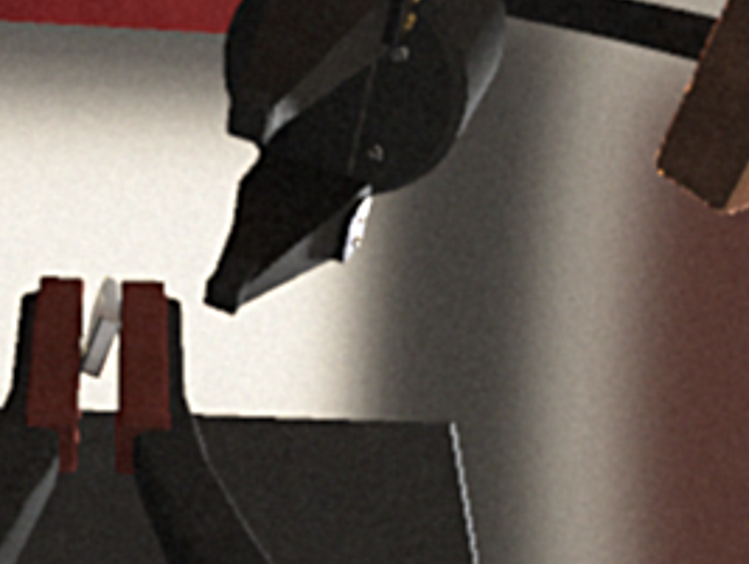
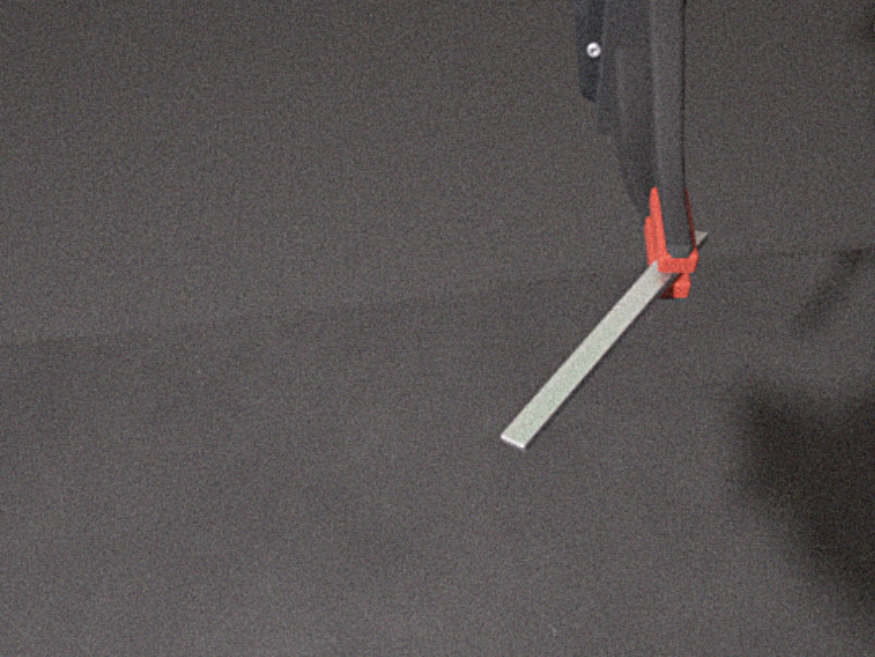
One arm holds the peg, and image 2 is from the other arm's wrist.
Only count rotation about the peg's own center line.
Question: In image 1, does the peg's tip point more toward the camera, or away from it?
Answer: away

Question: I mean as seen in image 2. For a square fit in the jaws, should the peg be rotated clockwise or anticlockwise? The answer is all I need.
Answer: clockwise

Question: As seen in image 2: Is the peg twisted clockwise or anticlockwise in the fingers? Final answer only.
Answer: anticlockwise
